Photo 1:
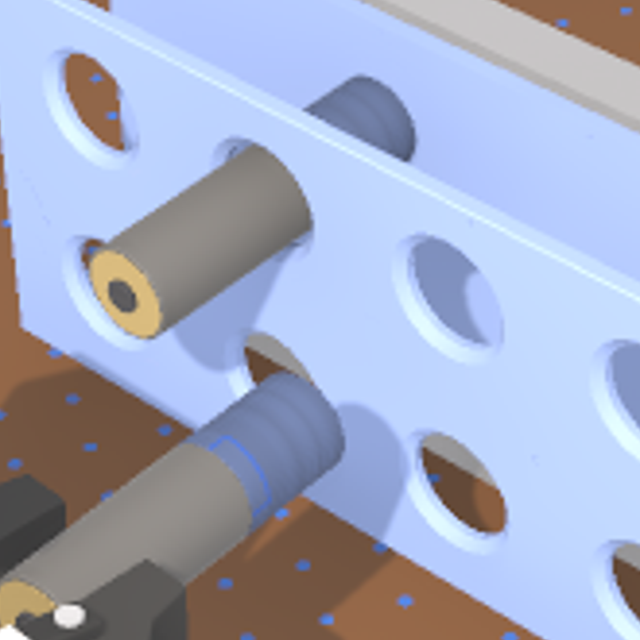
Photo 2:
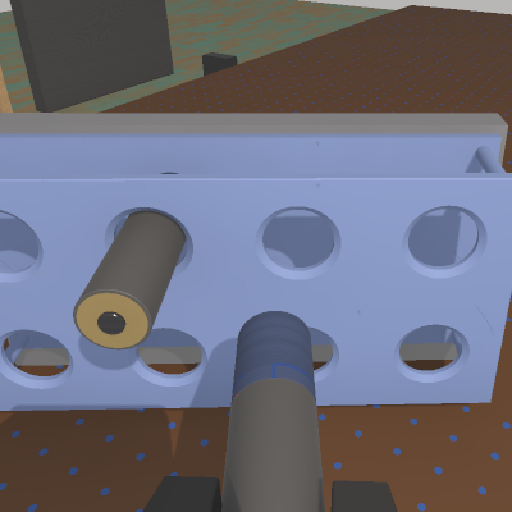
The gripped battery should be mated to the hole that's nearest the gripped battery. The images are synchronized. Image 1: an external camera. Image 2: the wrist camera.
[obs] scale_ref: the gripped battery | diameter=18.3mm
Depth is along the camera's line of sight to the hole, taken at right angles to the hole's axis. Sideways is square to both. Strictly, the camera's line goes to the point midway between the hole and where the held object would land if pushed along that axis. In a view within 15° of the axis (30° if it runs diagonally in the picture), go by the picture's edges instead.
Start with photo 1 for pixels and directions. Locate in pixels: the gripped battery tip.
(303, 420)
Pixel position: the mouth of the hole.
(447, 299)
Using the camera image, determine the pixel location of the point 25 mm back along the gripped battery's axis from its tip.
(204, 496)
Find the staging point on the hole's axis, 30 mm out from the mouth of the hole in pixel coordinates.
(327, 389)
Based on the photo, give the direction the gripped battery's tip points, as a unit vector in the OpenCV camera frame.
[0.65, -0.37, 0.66]
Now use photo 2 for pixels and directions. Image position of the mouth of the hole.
(298, 244)
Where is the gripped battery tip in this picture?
(274, 339)
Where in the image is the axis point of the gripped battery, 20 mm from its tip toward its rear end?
(274, 397)
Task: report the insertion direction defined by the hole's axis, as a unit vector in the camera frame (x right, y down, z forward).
[-0.03, -0.47, 0.88]
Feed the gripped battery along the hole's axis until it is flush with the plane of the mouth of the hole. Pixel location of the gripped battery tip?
(281, 270)
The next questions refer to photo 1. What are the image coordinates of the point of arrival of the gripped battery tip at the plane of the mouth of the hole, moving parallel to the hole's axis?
(425, 328)
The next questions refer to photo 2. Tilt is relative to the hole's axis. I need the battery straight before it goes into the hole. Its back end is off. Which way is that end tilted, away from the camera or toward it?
Toward the camera.
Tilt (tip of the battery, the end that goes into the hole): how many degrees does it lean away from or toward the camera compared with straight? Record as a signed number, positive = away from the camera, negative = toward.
3°
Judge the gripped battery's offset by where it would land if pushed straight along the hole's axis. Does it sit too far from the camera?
Yes.
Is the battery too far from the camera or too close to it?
Too far from the camera, by 10 mm.
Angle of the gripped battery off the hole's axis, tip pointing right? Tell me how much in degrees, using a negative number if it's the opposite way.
-3
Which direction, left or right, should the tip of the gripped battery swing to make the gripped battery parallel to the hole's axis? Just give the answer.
Right
